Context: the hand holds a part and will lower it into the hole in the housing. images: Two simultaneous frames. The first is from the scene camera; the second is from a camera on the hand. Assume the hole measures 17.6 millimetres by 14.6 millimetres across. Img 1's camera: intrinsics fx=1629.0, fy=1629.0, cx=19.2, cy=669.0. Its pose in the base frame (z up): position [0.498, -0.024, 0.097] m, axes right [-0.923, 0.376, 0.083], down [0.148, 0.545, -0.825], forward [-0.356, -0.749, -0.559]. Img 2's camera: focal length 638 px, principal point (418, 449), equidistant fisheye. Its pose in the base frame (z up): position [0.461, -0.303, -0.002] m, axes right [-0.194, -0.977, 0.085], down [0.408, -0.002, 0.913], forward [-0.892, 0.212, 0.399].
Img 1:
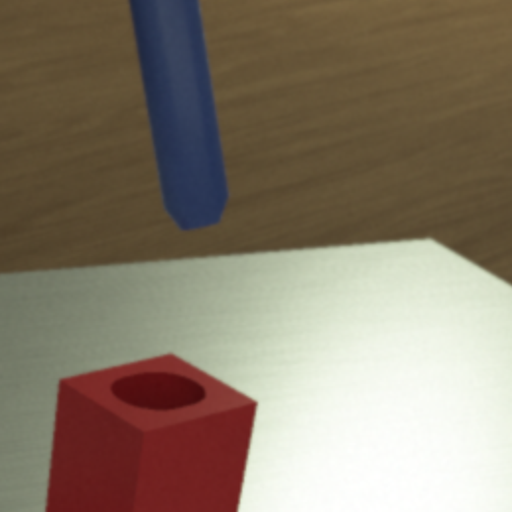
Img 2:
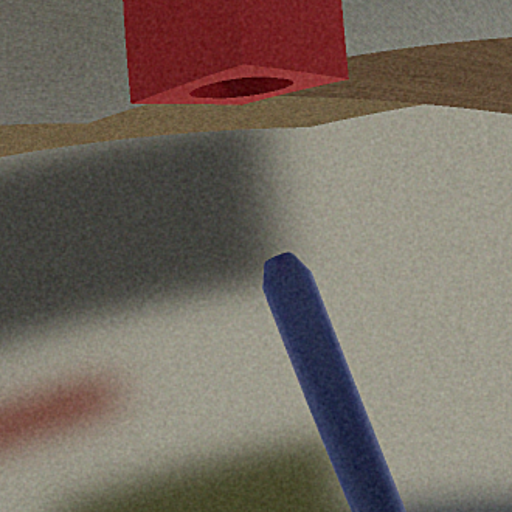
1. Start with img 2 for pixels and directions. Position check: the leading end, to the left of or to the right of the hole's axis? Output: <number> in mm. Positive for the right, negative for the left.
2.8

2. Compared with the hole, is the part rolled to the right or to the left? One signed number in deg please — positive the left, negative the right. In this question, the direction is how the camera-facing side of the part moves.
-26

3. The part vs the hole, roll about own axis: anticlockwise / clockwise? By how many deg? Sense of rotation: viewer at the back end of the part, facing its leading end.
Clockwise, 26 degrees

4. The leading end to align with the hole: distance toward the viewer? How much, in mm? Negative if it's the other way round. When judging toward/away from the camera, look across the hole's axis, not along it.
3.3

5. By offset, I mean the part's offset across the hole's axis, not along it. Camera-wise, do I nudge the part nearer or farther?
nearer

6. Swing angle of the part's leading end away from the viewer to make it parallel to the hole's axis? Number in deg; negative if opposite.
-17

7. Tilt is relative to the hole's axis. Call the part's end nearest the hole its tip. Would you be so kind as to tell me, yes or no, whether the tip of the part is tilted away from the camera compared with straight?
Yes

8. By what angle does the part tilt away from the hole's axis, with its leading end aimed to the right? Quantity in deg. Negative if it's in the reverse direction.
-13

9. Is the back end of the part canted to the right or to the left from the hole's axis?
Right
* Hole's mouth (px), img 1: (158, 390)
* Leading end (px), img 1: (200, 226)
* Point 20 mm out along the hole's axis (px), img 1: (173, 282)
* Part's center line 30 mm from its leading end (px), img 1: (170, 38)
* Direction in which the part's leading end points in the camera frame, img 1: [0.20, 0.92, 0.34]
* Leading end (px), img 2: (279, 258)
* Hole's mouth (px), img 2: (242, 88)
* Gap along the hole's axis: 29.1 mm
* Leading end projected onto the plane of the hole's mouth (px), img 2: (260, 89)
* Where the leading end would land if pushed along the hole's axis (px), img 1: (176, 385)
